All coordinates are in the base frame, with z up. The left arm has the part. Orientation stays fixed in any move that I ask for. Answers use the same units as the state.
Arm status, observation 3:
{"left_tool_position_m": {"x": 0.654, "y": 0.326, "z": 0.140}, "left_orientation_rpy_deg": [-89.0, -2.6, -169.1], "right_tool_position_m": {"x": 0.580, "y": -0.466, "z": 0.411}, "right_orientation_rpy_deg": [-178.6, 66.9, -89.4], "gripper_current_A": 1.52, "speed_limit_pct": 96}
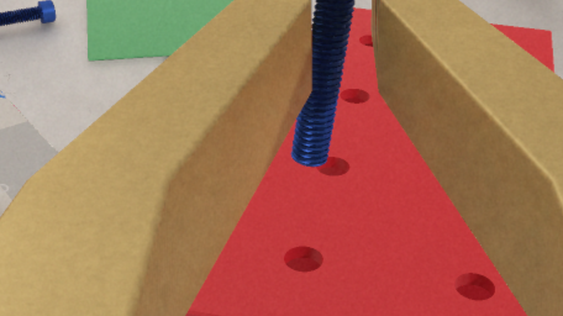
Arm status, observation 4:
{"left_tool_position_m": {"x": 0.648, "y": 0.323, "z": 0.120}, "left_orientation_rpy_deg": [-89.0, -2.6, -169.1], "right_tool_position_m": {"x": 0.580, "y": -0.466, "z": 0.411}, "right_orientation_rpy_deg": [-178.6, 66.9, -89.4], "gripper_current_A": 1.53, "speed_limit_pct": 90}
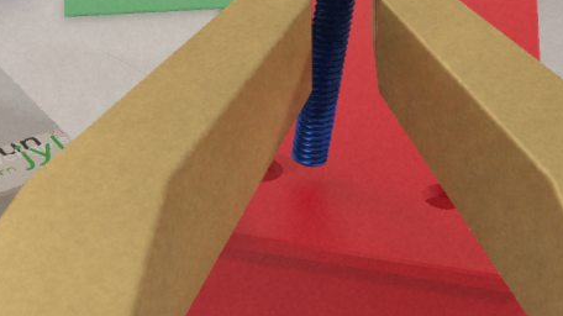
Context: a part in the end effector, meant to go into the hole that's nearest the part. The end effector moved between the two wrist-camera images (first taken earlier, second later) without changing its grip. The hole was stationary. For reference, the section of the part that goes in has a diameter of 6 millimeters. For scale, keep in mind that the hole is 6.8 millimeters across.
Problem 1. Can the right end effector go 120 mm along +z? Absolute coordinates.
{"x": 0.580, "y": -0.466, "z": 0.531}
